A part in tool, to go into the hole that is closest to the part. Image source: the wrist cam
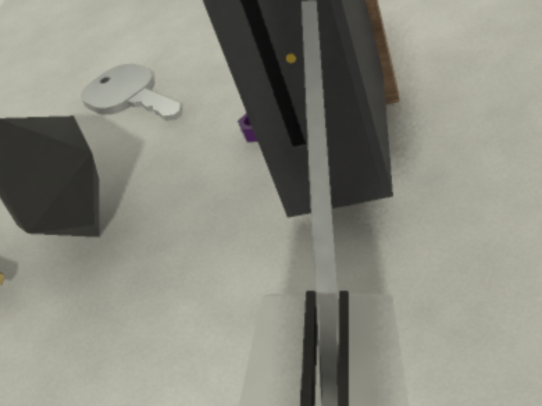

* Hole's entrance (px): [270, 62]
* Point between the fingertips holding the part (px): [327, 312]
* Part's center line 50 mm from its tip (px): [323, 281]
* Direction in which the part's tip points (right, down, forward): [-0.06, -0.78, 0.63]
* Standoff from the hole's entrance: 12.3 mm
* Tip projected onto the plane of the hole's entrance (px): [313, 67]
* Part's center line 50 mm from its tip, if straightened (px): [310, 271]
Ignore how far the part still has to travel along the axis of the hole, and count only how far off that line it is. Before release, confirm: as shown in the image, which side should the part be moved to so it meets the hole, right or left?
Left
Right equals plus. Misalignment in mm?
9.2 mm
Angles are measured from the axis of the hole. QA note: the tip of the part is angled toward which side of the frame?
Left
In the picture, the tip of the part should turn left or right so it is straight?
right
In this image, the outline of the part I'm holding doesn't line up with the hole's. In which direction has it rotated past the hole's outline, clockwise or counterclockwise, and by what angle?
Clockwise, 14°.
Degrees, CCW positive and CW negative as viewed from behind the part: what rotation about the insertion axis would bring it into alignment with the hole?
14°
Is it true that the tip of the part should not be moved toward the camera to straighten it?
Yes
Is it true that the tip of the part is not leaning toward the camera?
No
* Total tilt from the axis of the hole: 4 degrees
